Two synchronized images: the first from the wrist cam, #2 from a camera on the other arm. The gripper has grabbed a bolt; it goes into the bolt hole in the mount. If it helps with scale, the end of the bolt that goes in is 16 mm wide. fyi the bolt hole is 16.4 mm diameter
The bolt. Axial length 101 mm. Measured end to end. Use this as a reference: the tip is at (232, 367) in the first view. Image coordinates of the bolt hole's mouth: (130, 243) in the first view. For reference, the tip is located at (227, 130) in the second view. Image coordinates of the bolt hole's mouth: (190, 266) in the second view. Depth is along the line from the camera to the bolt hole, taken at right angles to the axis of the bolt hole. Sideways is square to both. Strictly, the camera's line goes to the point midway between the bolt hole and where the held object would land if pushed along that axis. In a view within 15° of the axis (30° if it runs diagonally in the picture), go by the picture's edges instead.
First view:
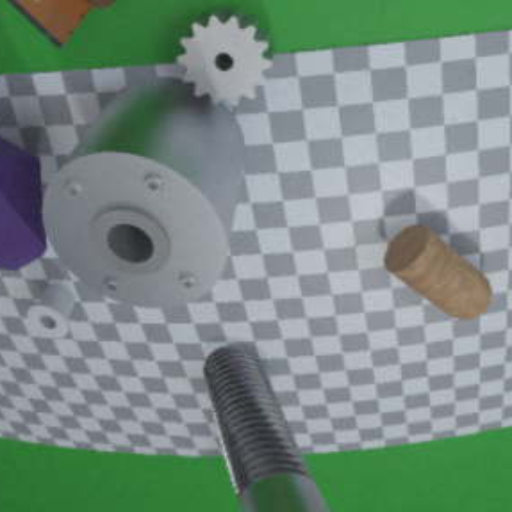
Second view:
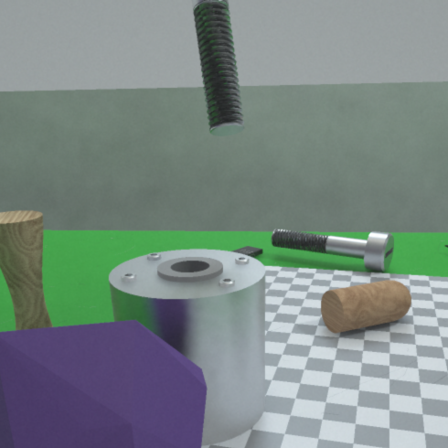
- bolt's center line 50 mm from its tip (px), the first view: (278, 496)
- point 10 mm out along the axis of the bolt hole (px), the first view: (122, 261)
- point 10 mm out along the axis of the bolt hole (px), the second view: (188, 242)
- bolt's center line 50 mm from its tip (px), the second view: (211, 12)
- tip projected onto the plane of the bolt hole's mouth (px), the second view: (230, 242)
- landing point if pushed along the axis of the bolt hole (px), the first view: (246, 255)

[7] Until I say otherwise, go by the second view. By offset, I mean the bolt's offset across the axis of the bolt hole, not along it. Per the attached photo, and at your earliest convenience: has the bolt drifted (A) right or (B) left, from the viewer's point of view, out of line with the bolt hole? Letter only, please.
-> A

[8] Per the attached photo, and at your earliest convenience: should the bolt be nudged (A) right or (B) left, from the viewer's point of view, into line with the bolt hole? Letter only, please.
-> B

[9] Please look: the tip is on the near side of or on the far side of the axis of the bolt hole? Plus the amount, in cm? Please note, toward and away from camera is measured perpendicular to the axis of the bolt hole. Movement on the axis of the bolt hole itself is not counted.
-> far side, 3.47 cm

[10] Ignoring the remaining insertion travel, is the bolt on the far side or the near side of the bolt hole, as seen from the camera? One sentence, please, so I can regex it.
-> It is on the far side.

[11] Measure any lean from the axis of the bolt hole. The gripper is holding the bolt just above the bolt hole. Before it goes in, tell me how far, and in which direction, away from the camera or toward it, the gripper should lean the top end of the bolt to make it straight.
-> 20 degrees, toward the camera

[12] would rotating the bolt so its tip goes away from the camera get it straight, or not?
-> yes

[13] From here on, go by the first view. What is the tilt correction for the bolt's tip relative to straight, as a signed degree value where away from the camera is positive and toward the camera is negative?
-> -18°

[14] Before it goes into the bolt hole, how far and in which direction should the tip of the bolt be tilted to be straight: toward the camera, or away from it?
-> 18° toward the camera

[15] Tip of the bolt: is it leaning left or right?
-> Left.

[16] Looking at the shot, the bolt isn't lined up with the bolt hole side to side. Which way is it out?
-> Right

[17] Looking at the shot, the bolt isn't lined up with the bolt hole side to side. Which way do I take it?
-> Left
